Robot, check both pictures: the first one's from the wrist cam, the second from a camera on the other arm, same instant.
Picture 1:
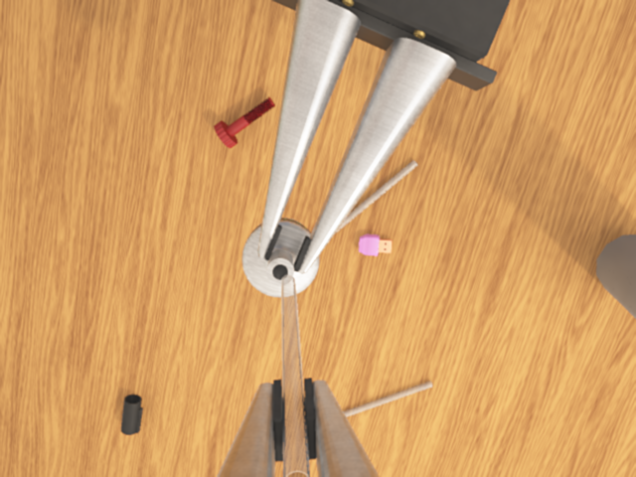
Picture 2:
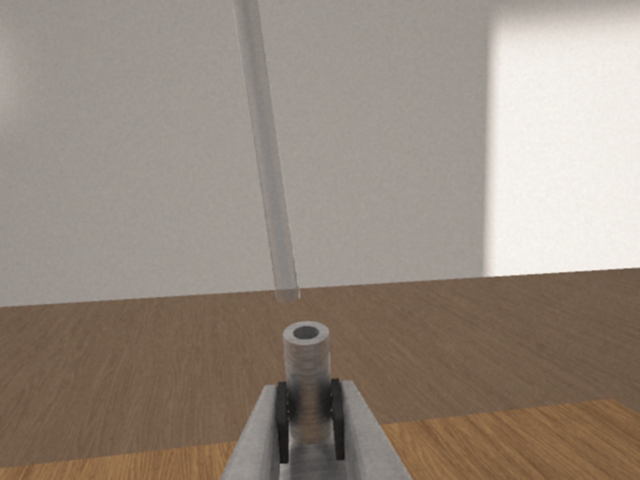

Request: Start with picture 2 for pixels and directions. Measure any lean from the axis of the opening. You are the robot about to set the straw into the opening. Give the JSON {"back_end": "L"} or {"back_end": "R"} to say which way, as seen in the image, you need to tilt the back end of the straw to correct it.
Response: {"back_end": "R"}
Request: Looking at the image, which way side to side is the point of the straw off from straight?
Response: Right
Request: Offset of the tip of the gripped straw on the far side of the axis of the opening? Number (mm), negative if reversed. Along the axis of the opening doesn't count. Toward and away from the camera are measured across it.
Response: 0.9
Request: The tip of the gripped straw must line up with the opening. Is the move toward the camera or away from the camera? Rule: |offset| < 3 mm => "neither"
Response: neither
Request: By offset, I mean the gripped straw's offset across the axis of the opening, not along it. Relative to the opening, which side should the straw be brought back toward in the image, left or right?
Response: Right
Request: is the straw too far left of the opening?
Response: yes
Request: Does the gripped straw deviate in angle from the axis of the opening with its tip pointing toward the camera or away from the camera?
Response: toward
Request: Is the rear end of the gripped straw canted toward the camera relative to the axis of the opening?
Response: no
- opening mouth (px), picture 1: x=280, y=272
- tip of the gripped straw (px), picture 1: x=288, y=281
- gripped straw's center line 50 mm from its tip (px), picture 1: x=290, y=338
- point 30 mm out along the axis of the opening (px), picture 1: x=279, y=285
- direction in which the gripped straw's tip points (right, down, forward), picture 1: [-0.07, -0.29, 0.95]
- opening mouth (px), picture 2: x=306, y=332
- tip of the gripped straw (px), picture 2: x=288, y=298
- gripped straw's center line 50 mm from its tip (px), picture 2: x=259, y=100
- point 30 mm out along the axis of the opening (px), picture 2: x=300, y=224
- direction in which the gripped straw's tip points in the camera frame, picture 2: [0.13, 0.97, 0.18]
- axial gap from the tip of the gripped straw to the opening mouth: 9.7 mm
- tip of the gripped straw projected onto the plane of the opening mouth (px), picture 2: x=290, y=331
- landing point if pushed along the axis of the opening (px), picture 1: x=288, y=277
